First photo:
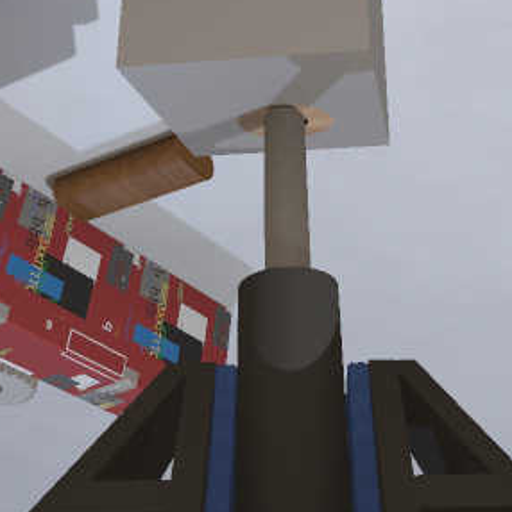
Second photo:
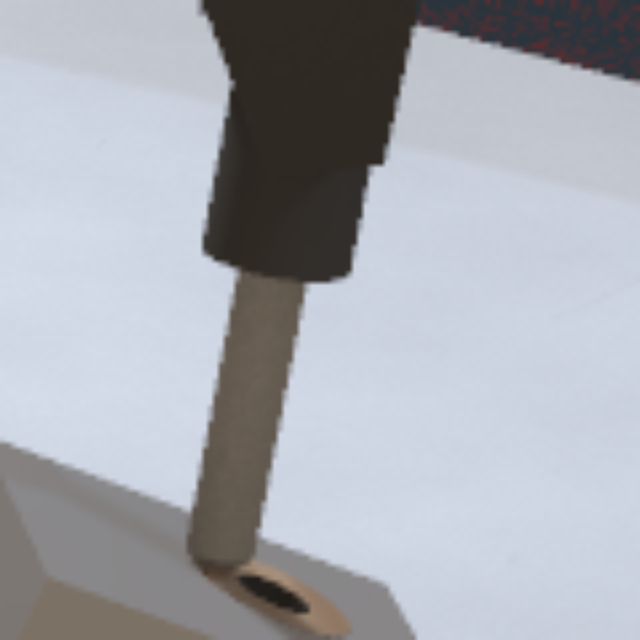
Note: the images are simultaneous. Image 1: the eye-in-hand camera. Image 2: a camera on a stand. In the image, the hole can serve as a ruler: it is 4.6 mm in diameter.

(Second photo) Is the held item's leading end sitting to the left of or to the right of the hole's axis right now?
left
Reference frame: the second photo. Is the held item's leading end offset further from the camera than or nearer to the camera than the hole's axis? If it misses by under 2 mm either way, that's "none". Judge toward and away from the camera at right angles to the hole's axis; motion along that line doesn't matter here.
none
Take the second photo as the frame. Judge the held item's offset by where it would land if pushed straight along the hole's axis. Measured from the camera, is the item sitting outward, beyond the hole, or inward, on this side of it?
Inward
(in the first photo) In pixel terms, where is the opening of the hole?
(285, 121)
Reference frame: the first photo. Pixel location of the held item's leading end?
(284, 114)
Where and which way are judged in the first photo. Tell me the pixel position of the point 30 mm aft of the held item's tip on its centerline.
(291, 437)
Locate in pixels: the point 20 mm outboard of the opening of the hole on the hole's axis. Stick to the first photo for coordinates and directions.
(286, 325)
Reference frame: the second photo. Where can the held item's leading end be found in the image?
(217, 561)
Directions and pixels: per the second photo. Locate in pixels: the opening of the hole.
(272, 593)
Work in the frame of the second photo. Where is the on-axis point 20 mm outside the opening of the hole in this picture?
(424, 285)
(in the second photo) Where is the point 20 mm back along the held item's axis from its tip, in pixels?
(282, 225)
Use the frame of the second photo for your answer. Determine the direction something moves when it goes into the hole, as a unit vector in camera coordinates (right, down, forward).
[-0.39, 0.84, 0.38]
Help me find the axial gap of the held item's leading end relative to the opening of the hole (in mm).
0.5 mm
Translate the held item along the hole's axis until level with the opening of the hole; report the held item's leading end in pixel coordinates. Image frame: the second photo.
(214, 569)
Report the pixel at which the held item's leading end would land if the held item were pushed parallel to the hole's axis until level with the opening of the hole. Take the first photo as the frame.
(284, 109)
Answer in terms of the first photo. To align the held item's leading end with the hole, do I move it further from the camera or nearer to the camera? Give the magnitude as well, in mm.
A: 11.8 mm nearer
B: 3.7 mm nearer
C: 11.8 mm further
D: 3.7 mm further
D
